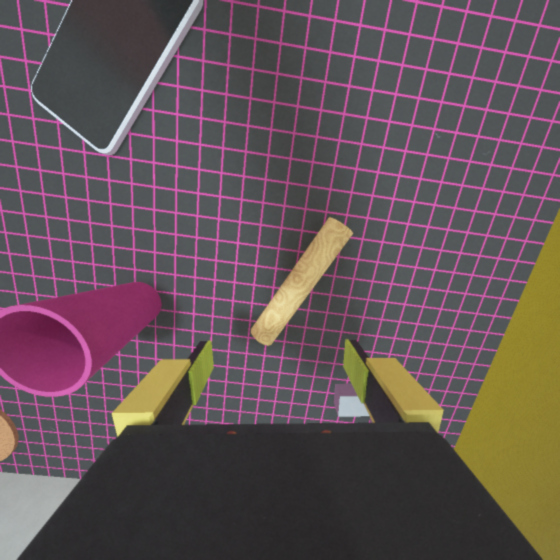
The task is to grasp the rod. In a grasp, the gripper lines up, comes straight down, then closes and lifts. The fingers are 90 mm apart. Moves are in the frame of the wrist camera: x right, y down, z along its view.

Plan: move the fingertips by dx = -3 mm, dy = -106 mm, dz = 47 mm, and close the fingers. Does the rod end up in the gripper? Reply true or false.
false
